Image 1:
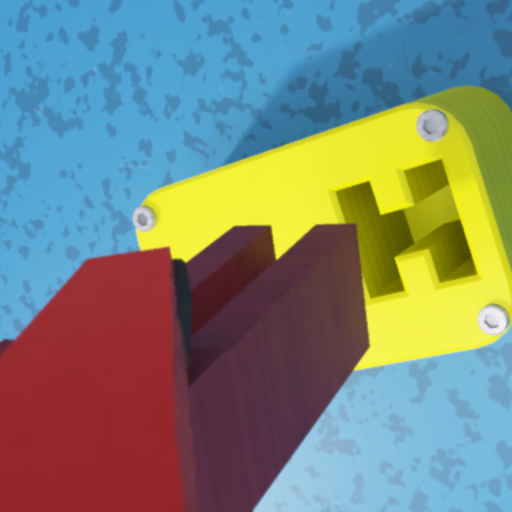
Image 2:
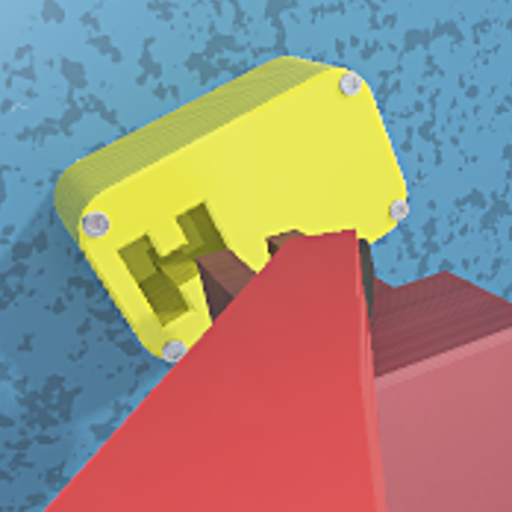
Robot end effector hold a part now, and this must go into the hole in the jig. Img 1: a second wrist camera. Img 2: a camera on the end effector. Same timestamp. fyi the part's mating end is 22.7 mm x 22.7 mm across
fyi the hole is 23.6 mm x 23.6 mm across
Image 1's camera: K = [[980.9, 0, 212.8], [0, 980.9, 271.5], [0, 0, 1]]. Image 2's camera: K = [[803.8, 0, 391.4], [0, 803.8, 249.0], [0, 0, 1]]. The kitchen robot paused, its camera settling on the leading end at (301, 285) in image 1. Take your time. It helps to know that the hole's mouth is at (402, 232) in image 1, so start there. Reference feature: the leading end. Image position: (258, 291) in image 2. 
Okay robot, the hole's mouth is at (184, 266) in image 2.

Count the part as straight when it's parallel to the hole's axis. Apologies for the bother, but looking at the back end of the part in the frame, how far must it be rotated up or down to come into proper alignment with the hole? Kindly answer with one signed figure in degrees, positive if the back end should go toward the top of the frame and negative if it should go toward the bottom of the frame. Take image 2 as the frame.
-5°

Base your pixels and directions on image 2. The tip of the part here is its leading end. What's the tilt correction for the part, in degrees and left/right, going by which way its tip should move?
5° left

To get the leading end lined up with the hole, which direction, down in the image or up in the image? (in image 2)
down

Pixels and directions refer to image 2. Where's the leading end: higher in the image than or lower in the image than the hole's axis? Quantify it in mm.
higher, 3.2 mm

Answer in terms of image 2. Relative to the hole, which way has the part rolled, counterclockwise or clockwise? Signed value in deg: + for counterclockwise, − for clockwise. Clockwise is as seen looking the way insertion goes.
-15

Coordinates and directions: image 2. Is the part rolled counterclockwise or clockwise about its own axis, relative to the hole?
clockwise
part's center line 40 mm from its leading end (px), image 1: (201, 387)
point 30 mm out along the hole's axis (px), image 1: (341, 271)
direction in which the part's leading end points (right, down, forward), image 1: [0.43, -0.35, 0.83]
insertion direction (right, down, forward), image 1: [0.51, -0.26, 0.82]
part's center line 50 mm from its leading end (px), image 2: (346, 373)
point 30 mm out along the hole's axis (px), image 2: (226, 309)
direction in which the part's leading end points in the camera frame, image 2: [-0.44, -0.22, 0.87]
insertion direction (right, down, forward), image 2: [-0.51, -0.29, 0.81]
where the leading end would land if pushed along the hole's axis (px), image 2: (210, 249)
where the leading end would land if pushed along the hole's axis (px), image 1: (369, 243)
